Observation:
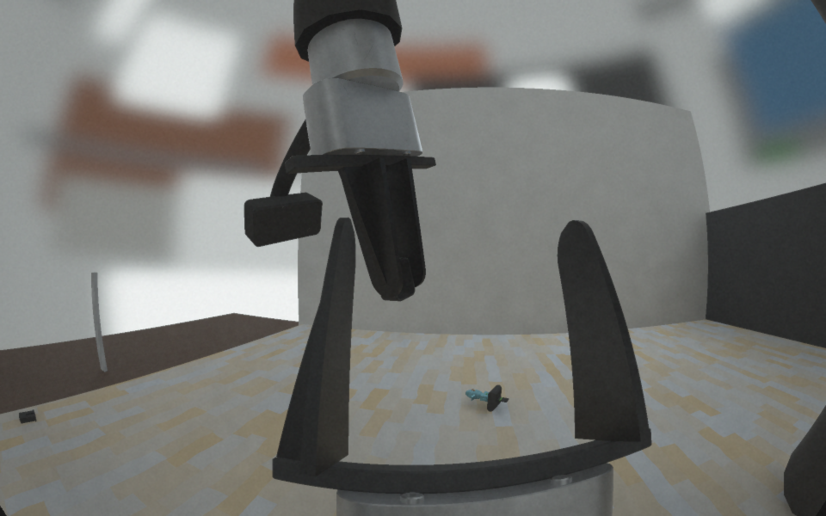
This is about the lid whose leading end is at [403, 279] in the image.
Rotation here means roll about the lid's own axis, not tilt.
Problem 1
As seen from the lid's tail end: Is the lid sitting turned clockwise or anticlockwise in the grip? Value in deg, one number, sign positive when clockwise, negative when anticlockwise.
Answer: 1.2

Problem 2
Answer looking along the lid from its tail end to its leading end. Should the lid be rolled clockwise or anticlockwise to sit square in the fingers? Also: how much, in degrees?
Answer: 1.2° anticlockwise

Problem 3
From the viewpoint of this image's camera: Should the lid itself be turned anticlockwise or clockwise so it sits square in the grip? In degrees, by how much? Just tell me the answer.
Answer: 1.2° clockwise
